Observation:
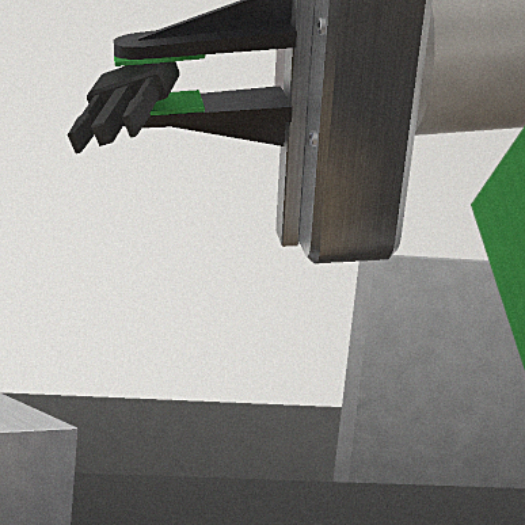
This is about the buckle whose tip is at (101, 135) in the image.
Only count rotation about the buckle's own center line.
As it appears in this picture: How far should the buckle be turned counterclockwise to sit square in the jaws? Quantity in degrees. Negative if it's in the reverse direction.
-18
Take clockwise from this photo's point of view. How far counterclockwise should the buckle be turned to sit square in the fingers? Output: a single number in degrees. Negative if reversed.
-18
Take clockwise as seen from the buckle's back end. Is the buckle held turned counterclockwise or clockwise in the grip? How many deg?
clockwise, 18 degrees
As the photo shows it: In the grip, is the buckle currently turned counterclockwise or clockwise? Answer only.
counterclockwise
